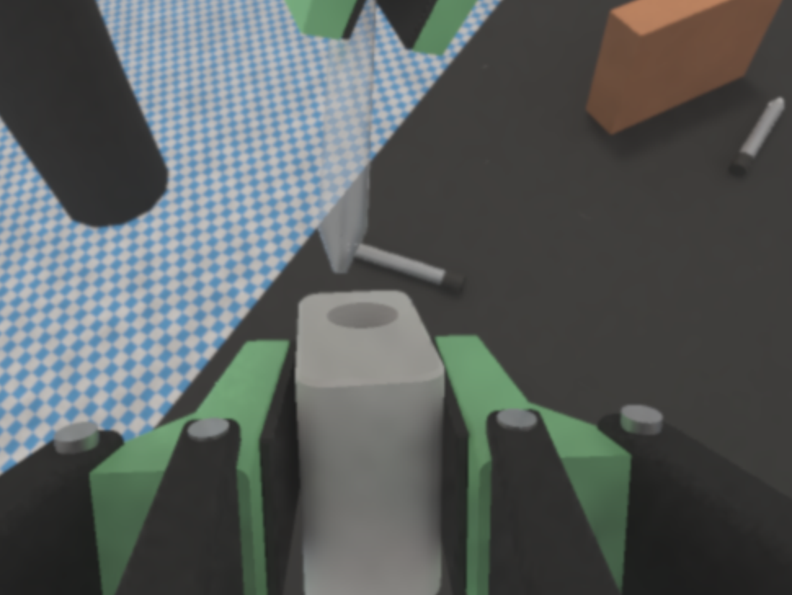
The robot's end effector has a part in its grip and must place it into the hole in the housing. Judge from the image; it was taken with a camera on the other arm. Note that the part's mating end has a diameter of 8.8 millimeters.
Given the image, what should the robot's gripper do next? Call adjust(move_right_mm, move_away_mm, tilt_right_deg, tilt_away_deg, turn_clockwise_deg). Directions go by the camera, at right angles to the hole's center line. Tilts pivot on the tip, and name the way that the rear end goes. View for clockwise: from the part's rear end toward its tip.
adjust(3.8, -4.2, -4, -25, 0)

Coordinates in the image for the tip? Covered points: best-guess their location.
(340, 272)

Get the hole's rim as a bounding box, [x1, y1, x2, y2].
[326, 302, 398, 328]

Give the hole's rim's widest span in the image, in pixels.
72 px

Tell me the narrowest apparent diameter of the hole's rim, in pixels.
26 px

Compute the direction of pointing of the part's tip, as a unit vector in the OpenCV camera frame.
[-0.03, 0.98, -0.21]

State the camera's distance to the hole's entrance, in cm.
10.3 cm

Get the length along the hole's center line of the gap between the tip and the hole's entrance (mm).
6 mm

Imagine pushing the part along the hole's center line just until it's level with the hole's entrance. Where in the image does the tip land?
(341, 306)

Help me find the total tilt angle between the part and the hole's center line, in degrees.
25.5 deg
